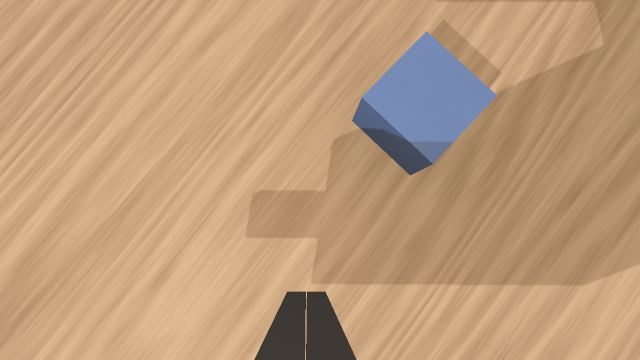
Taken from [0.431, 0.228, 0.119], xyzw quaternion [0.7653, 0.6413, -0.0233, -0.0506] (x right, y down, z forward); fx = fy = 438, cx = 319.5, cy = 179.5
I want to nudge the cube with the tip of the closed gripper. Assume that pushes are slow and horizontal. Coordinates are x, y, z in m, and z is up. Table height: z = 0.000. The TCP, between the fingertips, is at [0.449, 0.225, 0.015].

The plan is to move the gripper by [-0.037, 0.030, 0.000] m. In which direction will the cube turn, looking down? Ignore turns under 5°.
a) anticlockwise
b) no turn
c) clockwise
b
